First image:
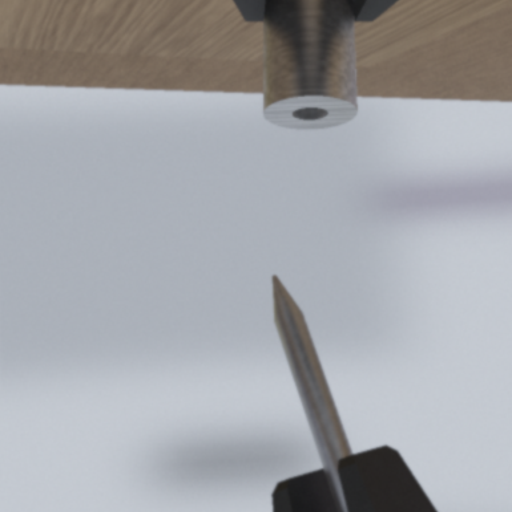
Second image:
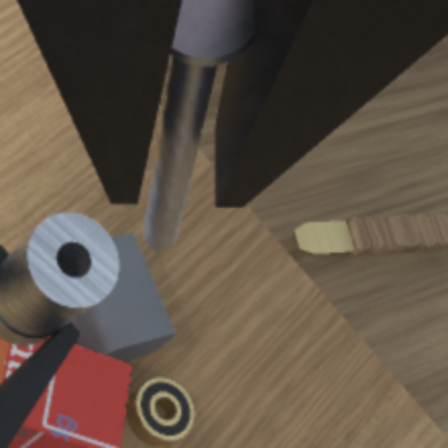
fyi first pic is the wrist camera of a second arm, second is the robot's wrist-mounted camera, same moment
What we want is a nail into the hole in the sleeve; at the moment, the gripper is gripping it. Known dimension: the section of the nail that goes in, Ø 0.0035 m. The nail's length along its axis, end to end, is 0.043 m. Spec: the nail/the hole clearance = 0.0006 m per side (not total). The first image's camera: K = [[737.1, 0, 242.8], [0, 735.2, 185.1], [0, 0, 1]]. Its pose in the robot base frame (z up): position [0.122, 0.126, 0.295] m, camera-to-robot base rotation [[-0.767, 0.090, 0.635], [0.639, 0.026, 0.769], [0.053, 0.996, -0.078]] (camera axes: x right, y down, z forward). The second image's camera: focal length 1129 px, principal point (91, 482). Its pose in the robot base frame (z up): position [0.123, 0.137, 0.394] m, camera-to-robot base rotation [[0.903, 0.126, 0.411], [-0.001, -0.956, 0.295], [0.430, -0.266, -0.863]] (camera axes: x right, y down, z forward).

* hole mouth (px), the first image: (310, 113)
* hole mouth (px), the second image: (74, 259)
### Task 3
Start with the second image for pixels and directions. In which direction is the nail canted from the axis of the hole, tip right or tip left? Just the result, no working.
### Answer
right
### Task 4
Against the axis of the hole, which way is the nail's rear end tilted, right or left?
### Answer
left
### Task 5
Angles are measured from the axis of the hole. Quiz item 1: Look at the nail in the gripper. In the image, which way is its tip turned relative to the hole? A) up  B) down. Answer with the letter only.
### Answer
B
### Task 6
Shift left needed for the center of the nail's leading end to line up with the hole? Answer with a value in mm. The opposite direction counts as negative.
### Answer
1.6
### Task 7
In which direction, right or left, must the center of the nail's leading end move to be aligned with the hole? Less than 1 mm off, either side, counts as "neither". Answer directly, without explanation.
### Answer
left
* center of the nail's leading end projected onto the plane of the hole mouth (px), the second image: (86, 303)
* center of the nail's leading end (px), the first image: (274, 275)
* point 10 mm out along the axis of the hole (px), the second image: (103, 235)
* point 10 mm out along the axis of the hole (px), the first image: (311, 188)
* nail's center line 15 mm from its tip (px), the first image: (317, 399)
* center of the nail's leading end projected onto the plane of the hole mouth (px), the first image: (273, 106)
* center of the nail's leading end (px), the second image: (156, 253)
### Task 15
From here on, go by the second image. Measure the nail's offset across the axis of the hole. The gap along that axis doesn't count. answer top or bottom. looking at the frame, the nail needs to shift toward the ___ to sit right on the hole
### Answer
top
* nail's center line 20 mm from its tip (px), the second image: (174, 163)
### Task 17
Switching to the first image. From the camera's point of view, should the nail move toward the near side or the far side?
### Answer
Toward the far side.
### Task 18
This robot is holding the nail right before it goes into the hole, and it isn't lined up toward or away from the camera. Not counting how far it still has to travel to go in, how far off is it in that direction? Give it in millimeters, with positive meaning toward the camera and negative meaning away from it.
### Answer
+3.0 mm
